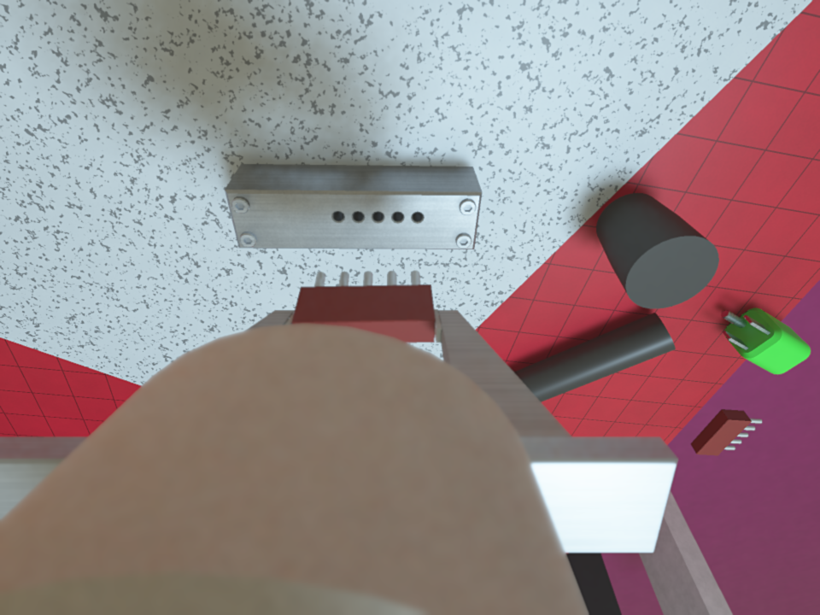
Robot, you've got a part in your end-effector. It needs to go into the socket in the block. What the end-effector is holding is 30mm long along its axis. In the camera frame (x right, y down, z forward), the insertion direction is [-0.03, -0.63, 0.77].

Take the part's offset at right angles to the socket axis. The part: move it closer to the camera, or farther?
Closer

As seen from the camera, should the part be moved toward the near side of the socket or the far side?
near

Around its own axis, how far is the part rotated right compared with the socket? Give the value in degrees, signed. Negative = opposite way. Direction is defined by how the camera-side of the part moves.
-1
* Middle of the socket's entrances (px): [378, 217]
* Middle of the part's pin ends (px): [368, 274]
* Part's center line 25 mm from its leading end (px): [365, 322]
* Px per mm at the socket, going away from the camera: 2.2
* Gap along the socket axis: 38.1 mm
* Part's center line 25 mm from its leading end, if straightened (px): [365, 322]
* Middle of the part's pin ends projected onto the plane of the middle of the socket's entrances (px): [371, 220]
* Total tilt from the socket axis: 0 degrees
